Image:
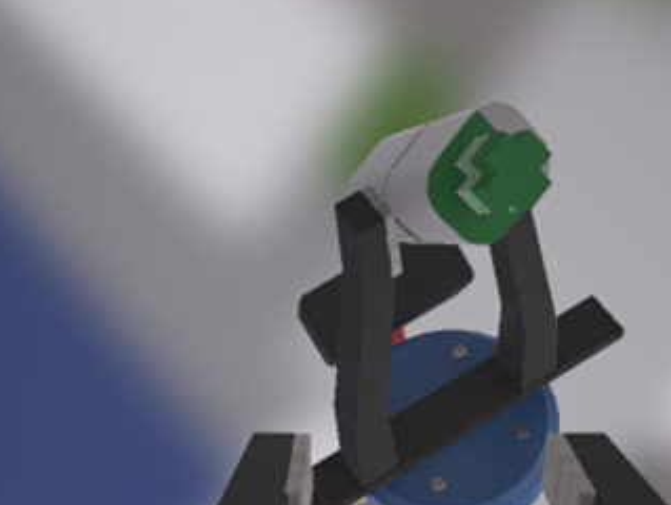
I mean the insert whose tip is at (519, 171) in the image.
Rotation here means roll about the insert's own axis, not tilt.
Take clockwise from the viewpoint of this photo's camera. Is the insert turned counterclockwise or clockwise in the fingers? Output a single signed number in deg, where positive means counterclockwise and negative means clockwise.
22

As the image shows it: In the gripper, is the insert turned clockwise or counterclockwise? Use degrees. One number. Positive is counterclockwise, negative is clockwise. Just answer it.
22

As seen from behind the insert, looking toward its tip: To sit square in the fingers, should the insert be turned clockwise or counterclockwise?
Counterclockwise

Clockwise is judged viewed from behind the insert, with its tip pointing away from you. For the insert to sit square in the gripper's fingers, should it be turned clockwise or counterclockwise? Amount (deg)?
22 degrees counterclockwise
